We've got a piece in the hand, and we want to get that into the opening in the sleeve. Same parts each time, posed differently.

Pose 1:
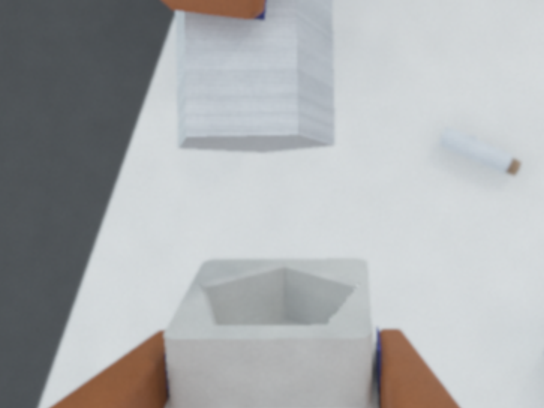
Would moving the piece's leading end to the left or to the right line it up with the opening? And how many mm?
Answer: Right, 3.8 mm
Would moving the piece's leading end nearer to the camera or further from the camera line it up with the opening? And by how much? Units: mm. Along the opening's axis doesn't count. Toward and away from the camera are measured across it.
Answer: Further, 3.1 mm
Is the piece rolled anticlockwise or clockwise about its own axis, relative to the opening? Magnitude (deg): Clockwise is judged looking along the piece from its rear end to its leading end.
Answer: Anticlockwise, 0.1°
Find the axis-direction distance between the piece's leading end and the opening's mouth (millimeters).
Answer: 34.6 mm

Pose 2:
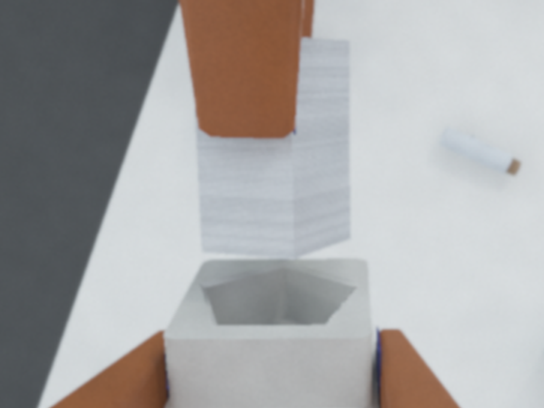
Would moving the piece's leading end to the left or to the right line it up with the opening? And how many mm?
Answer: Right, 0.6 mm
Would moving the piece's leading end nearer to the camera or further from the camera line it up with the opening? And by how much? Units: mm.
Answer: Nearer, 4.3 mm
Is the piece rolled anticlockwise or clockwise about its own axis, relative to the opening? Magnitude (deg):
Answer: Clockwise, 15.5°
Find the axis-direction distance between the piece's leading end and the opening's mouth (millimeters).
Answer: 11.0 mm

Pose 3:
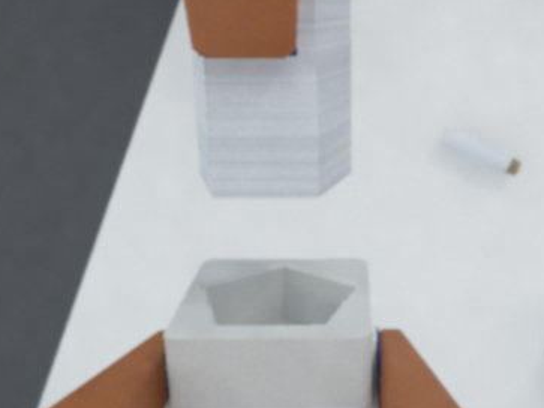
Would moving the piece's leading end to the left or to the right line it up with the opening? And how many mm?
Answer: 0.0 mm
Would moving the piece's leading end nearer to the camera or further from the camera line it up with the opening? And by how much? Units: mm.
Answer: 0.0 mm
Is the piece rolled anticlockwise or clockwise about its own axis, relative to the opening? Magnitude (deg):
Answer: 0.0°
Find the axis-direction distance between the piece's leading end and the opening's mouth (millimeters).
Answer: 26.2 mm

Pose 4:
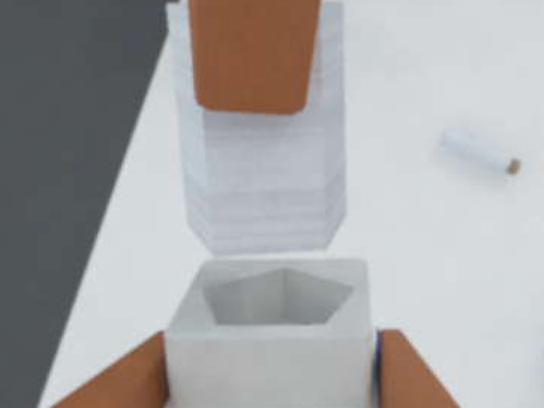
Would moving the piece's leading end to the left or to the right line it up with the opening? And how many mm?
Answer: Right, 1.3 mm
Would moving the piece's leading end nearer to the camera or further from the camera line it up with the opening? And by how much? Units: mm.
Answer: Further, 9.6 mm
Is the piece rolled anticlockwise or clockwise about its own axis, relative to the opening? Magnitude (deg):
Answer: Anticlockwise, 7.6°
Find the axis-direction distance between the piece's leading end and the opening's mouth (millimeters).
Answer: 18.5 mm

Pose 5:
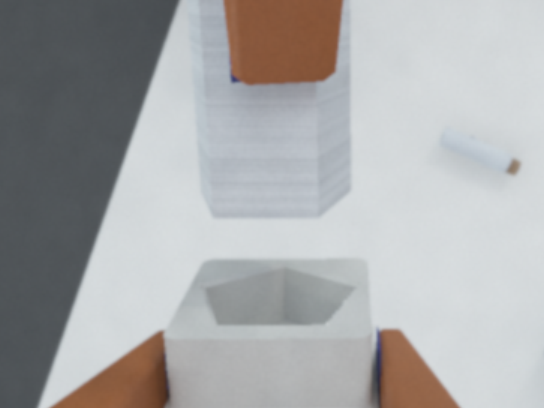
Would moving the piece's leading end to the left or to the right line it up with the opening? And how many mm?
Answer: Right, 0.1 mm
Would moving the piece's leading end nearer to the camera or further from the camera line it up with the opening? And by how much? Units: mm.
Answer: 0.0 mm
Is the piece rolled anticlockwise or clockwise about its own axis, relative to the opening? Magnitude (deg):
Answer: 0.0°
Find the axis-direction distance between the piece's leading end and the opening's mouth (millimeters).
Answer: 22.0 mm
